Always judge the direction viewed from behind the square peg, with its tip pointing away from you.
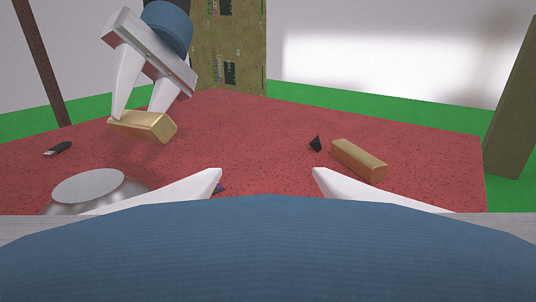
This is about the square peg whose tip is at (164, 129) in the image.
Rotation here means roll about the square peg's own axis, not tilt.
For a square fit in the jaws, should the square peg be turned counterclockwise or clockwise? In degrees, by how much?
Clockwise, 14.1 degrees
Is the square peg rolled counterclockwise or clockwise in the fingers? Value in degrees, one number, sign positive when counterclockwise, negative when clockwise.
+14.1
